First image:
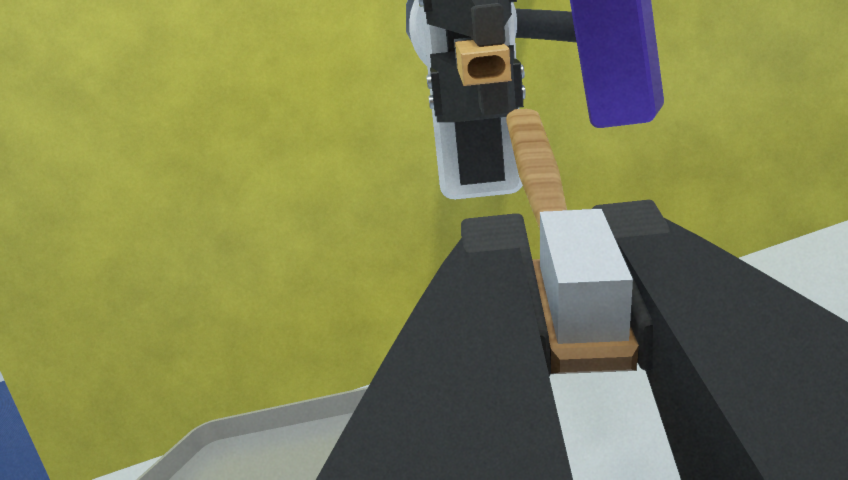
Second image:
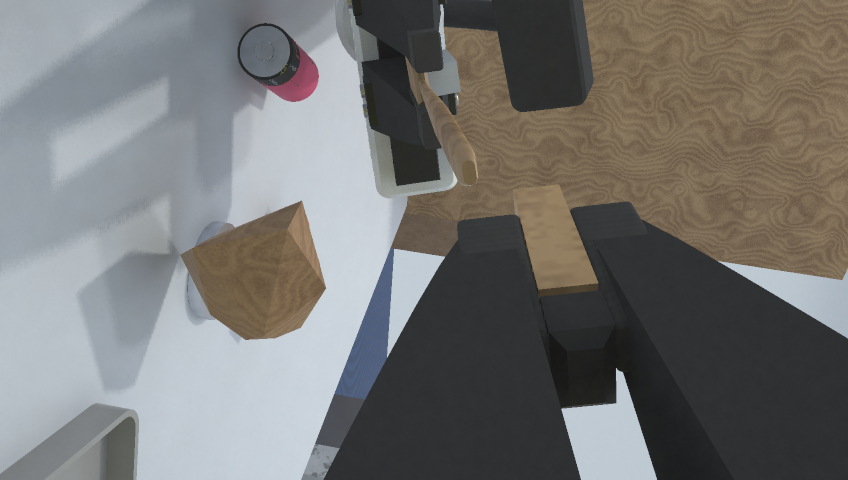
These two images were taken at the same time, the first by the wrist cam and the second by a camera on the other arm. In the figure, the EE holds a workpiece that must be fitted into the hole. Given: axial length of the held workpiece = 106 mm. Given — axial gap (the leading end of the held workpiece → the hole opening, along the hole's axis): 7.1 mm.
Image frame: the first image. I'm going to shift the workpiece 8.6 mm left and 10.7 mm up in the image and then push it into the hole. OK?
No. Tilt the workpiece's tail end 7° up in the image, pivoting on its leading end. Turn it 2° counterclockwise, as seen from its tail end. Then make that move, and slide it straight in.
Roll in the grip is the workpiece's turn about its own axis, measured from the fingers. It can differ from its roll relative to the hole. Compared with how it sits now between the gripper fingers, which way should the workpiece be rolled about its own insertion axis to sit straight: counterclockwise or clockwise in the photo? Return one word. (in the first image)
counterclockwise
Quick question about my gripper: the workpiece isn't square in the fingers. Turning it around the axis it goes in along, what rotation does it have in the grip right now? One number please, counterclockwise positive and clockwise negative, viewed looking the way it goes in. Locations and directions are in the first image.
-3°
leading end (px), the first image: [521, 113]
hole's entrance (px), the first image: [486, 67]
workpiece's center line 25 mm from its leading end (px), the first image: [531, 147]
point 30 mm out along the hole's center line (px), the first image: [497, 83]
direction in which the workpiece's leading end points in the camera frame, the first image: [0.02, -0.45, 0.89]
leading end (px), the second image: [469, 172]
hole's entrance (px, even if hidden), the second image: [537, 217]
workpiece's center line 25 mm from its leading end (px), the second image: [450, 137]
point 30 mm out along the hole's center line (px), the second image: [520, 159]
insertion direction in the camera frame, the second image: [-0.01, 0.45, -0.89]
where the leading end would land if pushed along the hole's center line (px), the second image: [471, 187]
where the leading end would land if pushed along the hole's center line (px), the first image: [518, 109]
